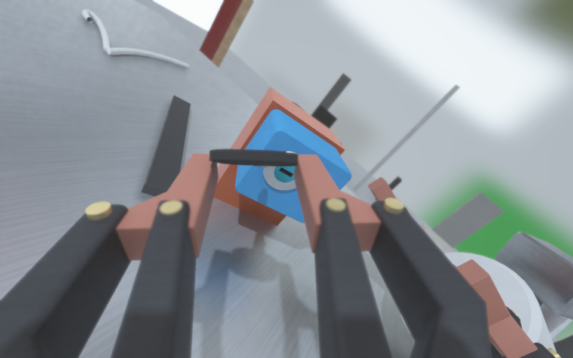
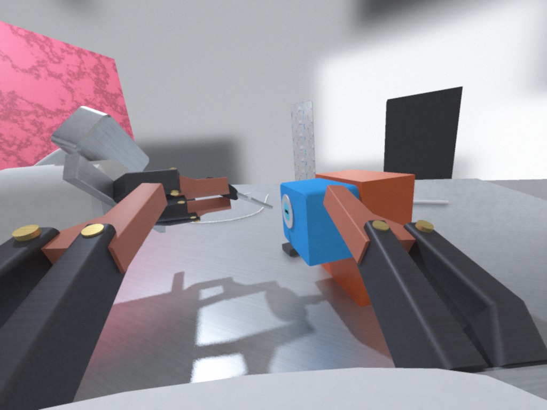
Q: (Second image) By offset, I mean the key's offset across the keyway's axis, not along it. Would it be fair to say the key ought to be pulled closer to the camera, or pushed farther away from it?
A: pulled

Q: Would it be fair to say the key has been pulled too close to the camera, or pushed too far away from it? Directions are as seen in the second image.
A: pushed

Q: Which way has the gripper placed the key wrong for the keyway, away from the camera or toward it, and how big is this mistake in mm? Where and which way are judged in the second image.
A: Away from the camera, 13.0 mm.

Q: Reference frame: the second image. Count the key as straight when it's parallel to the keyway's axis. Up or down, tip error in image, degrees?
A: Down 29°

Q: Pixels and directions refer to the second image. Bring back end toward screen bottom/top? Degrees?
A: Toward screen bottom, 29°

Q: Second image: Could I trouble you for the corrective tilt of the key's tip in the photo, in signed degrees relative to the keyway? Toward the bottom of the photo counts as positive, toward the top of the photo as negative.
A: -29°

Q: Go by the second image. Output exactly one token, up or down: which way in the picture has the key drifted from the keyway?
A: up

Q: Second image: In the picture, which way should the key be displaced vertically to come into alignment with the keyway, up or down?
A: Down

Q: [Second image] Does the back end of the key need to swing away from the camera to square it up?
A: No
